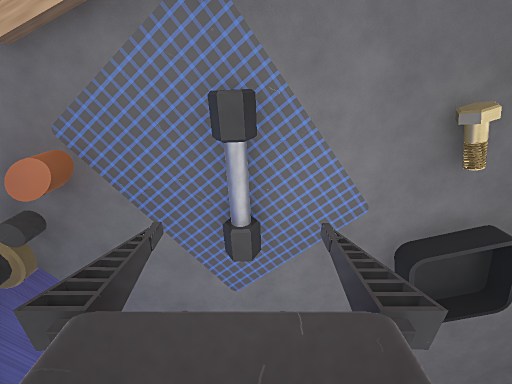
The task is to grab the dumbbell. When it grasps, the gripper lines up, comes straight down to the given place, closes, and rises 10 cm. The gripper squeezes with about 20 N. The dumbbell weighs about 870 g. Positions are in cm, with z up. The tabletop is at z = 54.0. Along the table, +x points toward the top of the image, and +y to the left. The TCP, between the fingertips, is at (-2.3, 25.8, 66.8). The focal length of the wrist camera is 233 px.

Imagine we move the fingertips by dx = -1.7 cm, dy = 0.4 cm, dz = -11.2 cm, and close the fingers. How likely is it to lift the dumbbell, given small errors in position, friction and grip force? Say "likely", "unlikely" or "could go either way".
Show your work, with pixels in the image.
Open fingertips: (195, 187) and (289, 188)
Their height above the table: 1.7 cm
Way in: clear.
The fingers overlap it by 1.5 cm from their tips.
Width at the pads: 2.4 cm
Once gripped, the pads press on it head-on.
Weight: about 870 g
Center of mass: (238, 183), 0.7 cm horizontally from the middle of where it's gripped
The pads can hold that.
Answer: likely

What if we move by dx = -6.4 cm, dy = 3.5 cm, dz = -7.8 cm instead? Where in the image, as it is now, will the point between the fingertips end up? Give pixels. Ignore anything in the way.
(214, 238)

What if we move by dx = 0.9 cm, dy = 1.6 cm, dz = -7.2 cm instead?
(228, 178)

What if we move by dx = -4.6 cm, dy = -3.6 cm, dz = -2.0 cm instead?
(287, 261)

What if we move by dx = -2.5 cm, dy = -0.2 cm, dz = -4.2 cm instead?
(247, 225)
